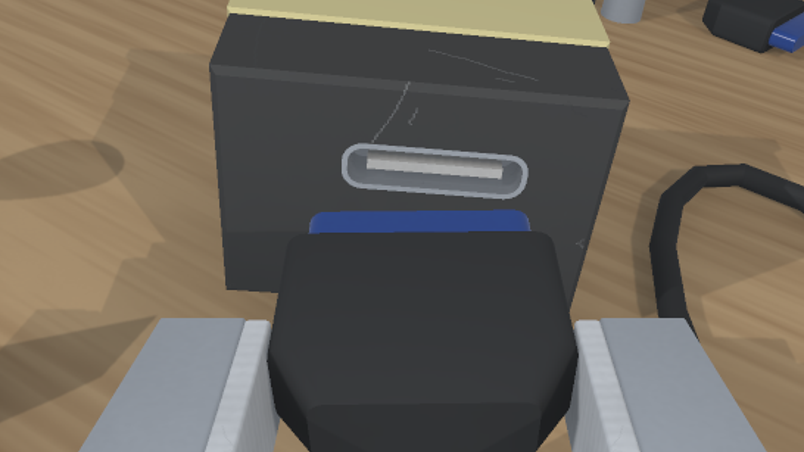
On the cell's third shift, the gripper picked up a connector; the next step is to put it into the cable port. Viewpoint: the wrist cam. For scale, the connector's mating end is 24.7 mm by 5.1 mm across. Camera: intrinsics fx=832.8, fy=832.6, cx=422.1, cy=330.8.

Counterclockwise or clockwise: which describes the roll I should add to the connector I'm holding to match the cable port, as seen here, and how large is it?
Clockwise, 6°.
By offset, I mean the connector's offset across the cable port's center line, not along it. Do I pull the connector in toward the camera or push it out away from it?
Push it out away from the camera, 9.1 mm.
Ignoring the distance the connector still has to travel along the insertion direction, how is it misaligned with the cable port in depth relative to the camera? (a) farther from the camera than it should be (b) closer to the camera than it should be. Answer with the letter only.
b
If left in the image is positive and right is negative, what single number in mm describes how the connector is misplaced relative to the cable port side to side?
+2.2 mm
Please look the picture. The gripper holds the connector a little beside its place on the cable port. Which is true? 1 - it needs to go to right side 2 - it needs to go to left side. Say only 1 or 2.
1
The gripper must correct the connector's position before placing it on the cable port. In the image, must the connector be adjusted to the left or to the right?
To the right
